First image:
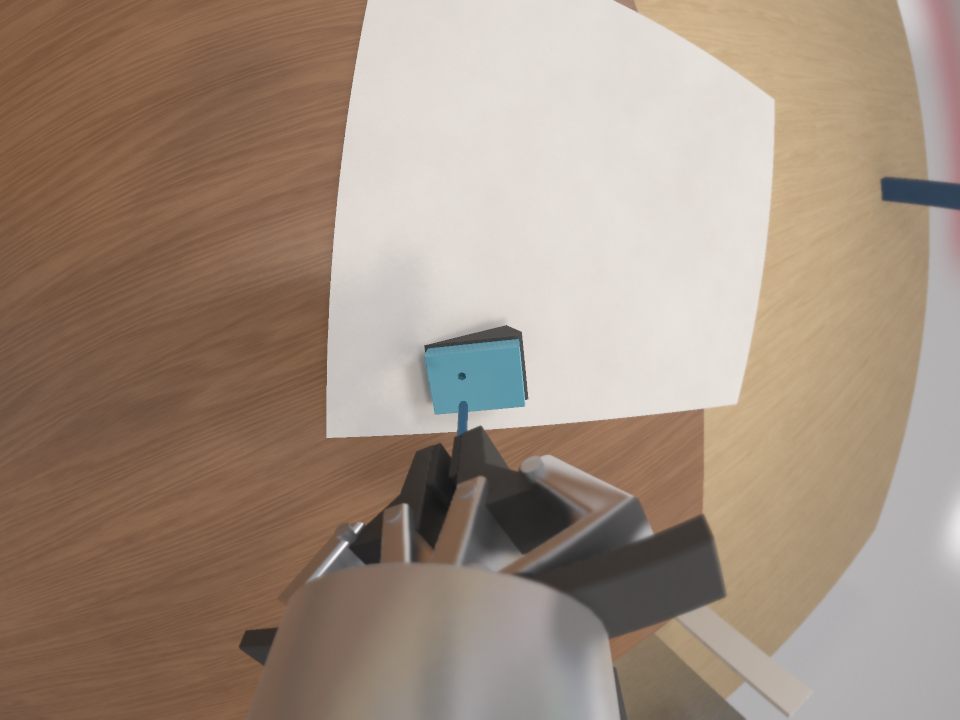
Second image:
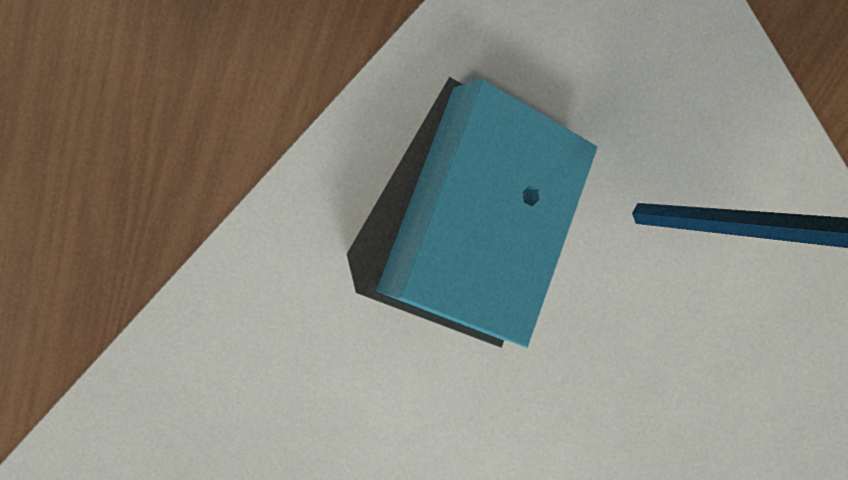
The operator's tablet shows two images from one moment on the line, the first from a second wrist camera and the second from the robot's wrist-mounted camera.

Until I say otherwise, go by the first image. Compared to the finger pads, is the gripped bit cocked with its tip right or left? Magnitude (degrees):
Left, 6 degrees

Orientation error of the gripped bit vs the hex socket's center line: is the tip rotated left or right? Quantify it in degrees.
Left, 4 degrees

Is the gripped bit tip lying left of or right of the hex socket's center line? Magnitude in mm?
Right, 3 mm

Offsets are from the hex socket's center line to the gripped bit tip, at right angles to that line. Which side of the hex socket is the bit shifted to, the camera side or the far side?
The camera side, 1 mm.

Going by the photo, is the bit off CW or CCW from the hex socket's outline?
It's off 21° CCW.

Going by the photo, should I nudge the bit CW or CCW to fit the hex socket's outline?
Nudge it 21° CW.
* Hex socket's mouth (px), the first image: [461, 376]
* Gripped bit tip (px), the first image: [463, 404]
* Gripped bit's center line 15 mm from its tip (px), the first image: [462, 425]
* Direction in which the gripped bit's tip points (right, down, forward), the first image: [-0.01, -0.34, 0.94]
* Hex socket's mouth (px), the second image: [531, 195]
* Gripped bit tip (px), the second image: [640, 213]
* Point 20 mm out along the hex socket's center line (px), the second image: [611, 193]
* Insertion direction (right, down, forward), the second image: [-0.42, -0.05, 0.90]
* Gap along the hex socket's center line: 27 mm
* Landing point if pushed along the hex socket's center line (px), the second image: [525, 212]
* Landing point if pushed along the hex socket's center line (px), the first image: [469, 375]
